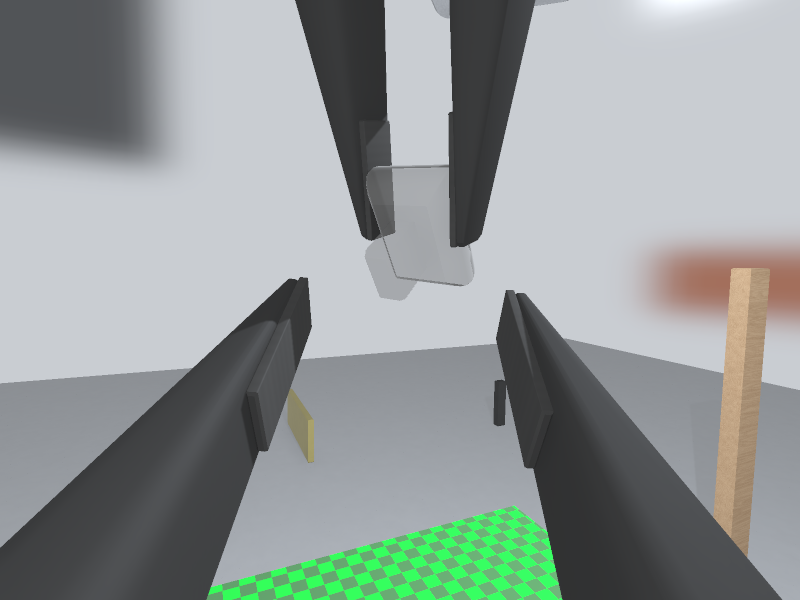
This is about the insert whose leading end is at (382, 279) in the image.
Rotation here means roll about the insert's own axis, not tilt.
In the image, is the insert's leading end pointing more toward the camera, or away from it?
Toward

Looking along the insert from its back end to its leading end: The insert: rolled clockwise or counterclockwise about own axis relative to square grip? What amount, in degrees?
0 degrees

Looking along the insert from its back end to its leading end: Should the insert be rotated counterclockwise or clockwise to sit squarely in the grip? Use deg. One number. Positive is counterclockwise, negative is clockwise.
0
